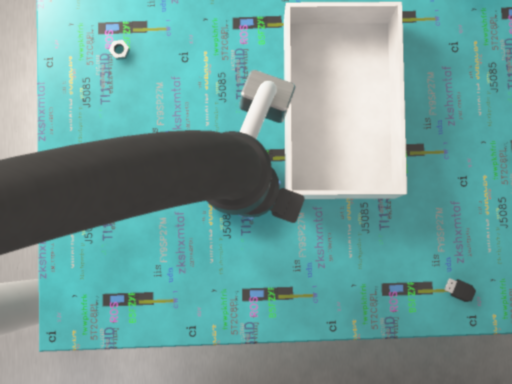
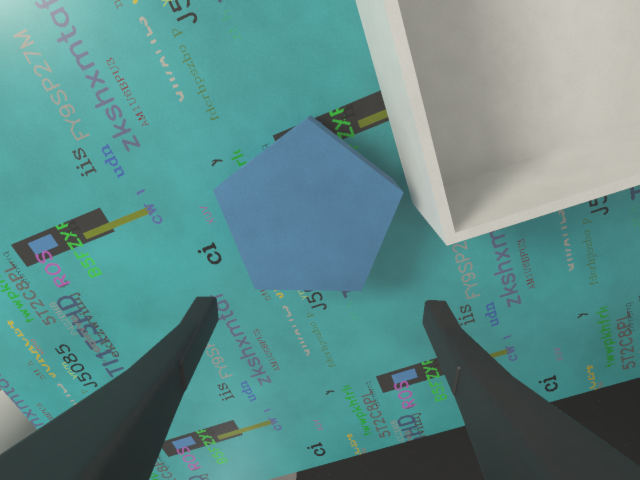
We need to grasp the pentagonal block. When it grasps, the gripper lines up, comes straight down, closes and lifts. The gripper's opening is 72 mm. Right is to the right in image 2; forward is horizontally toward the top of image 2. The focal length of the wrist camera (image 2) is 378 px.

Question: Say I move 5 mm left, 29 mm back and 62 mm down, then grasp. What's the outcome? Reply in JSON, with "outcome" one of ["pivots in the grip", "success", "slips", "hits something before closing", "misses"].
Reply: {"outcome": "misses"}
